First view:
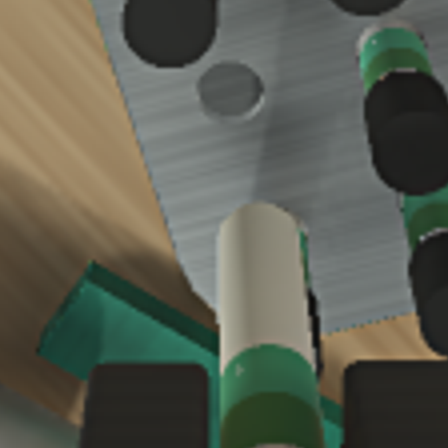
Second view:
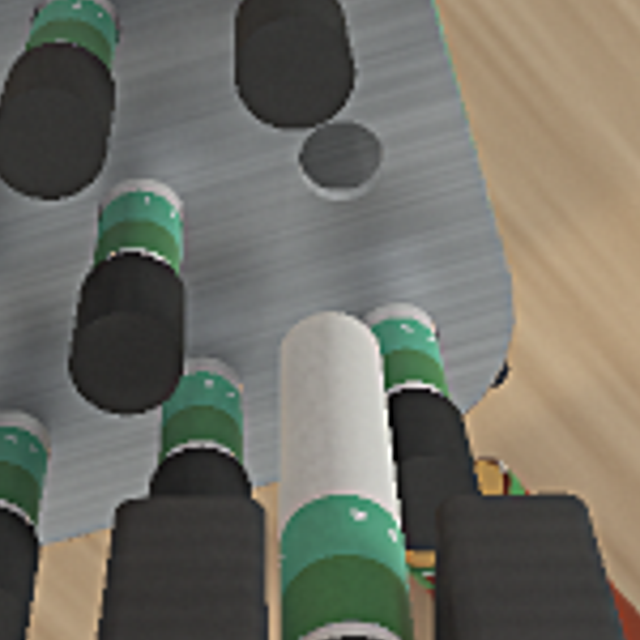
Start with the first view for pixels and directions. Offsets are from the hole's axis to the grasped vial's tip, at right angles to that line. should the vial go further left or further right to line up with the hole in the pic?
further left
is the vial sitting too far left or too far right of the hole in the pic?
too far right
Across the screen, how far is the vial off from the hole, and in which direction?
3.6 mm to the right
